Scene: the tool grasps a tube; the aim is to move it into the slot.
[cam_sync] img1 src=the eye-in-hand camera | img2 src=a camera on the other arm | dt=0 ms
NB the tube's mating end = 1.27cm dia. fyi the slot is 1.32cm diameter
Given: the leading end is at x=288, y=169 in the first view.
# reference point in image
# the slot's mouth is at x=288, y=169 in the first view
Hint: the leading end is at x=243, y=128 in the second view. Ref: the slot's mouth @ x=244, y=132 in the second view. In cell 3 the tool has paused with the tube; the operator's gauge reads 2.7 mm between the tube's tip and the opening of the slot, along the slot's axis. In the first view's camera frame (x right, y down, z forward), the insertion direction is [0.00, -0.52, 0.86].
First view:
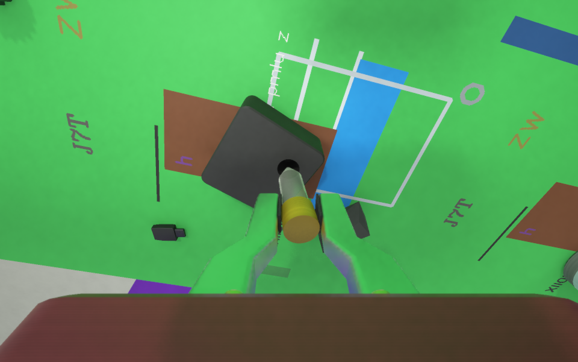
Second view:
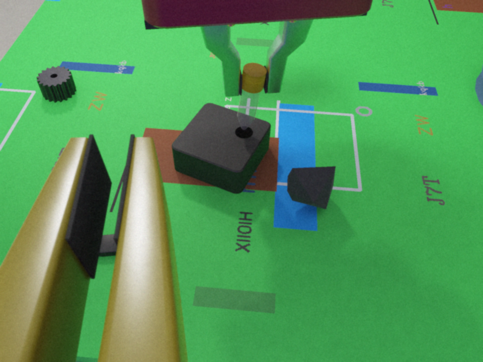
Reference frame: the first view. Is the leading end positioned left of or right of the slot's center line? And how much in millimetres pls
left, 0.2 mm
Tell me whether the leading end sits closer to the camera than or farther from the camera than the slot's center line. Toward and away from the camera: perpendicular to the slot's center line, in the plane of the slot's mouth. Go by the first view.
closer
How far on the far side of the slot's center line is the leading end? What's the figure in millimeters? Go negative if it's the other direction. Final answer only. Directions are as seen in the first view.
-1.1
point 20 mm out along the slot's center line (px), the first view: x=288, y=187
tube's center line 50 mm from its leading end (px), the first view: x=301, y=228
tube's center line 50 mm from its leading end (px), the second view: x=254, y=70
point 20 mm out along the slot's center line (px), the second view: x=244, y=111
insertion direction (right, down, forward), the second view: [-0.02, 0.65, 0.76]
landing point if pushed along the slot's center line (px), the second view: x=243, y=131
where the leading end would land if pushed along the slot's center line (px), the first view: x=288, y=167
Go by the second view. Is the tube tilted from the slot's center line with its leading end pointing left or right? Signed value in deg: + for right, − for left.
-6
